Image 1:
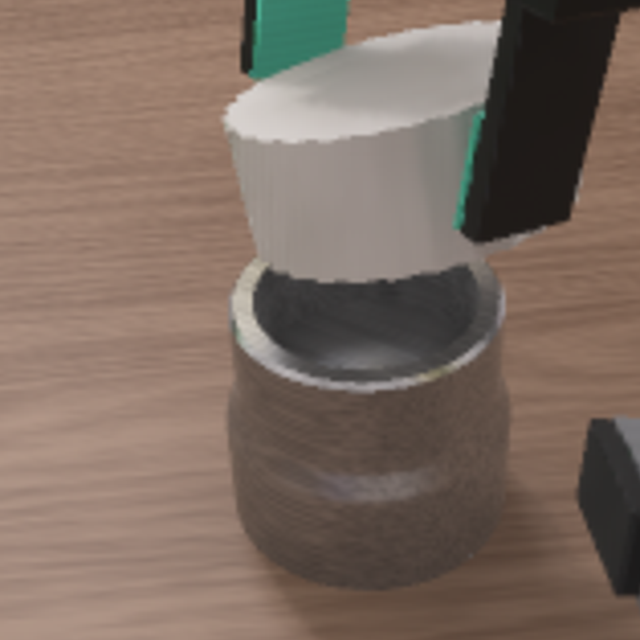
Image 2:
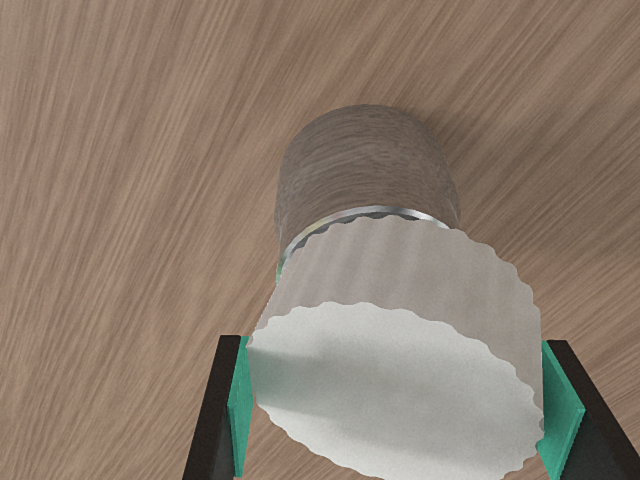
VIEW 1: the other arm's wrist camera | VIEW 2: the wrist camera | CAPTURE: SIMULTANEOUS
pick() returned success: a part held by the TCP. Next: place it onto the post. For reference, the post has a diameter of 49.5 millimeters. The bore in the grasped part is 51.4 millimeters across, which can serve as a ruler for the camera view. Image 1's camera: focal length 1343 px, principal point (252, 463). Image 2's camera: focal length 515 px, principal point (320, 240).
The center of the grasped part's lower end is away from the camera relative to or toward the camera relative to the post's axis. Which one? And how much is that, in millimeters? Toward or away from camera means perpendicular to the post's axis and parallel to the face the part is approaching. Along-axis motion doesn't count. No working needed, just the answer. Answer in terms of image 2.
toward, 6.6 mm
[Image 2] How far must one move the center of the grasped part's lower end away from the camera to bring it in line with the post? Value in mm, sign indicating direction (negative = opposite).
6.6
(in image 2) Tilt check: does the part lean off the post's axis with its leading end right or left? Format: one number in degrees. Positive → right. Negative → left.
16.4
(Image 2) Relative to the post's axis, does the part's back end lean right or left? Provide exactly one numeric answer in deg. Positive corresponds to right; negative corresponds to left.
-16.4
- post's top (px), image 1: (365, 295)
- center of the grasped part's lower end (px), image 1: (415, 210)
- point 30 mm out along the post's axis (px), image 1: (362, 145)
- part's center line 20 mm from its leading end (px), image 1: (393, 94)
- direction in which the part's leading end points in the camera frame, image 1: [0.24, 0.84, 0.49]
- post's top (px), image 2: (373, 287)
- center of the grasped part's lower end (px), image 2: (402, 318)
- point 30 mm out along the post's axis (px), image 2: (384, 389)
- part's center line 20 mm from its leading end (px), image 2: (384, 395)
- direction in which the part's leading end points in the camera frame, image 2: [0.29, -0.62, 0.73]
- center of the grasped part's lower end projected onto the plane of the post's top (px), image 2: (394, 265)
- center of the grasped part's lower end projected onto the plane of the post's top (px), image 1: (414, 292)
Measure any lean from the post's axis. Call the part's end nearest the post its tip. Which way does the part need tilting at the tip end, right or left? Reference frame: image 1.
Left
